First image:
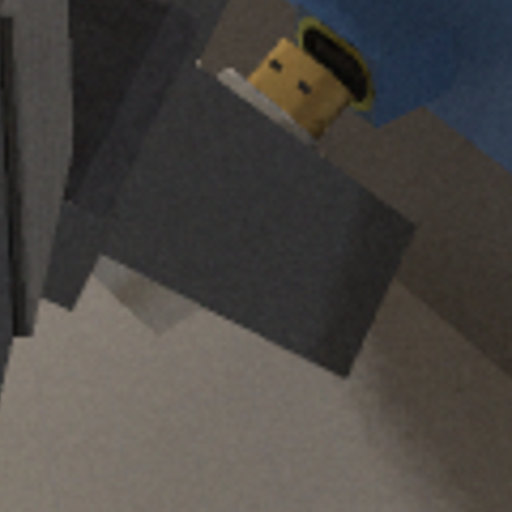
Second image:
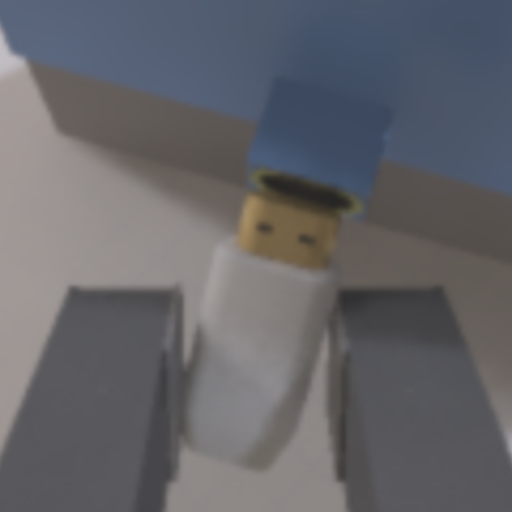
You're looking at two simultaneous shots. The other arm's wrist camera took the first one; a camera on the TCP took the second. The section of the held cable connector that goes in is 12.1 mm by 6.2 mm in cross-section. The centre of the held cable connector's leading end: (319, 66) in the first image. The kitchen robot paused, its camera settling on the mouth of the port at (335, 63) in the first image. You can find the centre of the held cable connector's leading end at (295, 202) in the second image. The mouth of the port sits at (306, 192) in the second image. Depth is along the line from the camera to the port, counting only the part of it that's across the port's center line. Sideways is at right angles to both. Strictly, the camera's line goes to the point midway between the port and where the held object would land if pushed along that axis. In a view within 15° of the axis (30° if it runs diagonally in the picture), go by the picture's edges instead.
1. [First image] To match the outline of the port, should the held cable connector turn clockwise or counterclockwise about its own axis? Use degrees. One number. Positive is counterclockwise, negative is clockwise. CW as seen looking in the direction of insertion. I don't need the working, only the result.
1
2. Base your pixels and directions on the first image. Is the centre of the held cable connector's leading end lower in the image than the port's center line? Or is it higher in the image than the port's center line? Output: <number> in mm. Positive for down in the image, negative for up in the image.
-1
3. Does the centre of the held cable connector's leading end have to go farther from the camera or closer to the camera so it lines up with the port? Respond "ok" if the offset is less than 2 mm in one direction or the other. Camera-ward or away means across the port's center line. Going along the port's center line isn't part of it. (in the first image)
ok
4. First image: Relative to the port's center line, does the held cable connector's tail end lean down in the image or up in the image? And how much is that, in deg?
23° down
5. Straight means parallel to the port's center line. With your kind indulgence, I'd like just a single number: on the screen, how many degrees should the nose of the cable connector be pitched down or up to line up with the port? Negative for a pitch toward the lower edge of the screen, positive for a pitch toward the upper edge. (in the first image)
-23°
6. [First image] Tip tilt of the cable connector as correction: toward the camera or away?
As correction, the tip should be tilted 24° away from the camera.
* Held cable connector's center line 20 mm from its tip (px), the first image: (205, 197)
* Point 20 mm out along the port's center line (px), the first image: (198, 131)
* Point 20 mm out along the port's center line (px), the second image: (257, 342)
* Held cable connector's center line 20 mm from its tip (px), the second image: (256, 349)
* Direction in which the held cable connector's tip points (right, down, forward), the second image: [0.24, -0.95, -0.19]
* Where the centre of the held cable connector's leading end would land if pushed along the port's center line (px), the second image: (299, 190)
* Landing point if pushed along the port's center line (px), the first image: (330, 61)
